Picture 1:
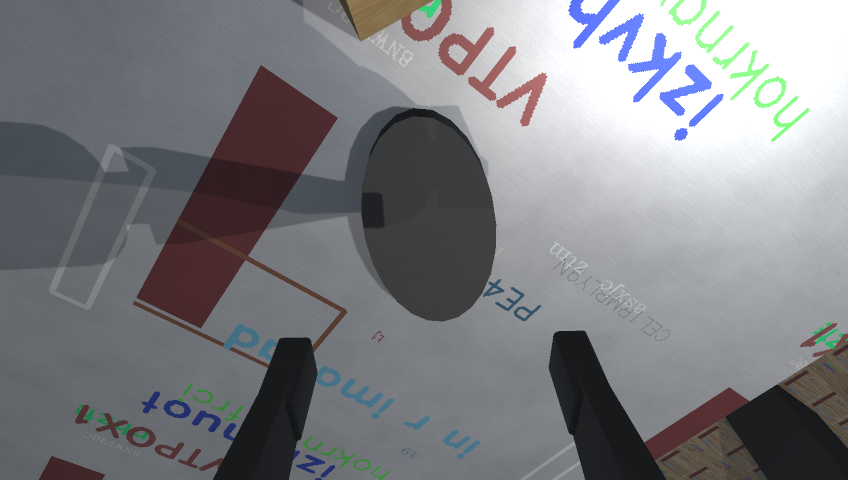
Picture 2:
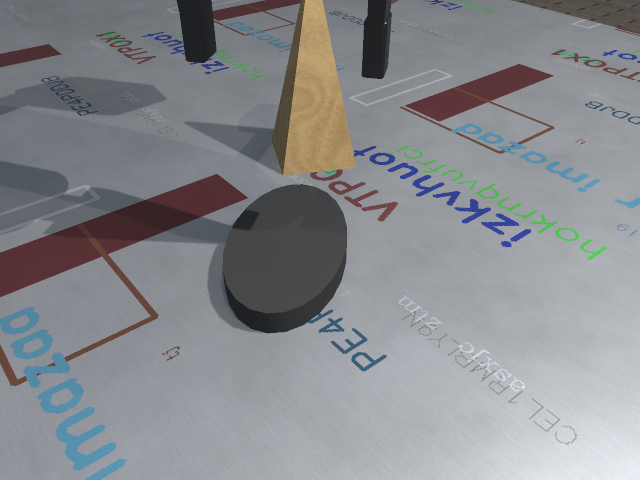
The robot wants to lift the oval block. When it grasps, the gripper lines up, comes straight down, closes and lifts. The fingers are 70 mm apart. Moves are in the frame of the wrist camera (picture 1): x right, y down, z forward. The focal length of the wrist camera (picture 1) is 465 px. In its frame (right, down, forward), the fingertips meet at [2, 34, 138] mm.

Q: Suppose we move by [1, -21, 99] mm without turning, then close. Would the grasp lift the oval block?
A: Yes

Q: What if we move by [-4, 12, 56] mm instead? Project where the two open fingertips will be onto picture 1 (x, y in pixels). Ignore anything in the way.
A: [336, 351] and [504, 347]

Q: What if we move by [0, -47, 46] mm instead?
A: [341, 209] and [519, 204]

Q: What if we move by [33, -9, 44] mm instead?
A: [424, 306] and [603, 301]

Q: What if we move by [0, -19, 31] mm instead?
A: [334, 284] and [527, 279]

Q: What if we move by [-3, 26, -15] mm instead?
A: [289, 466] and [553, 460]

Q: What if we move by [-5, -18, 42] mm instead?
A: [327, 283] and [508, 279]
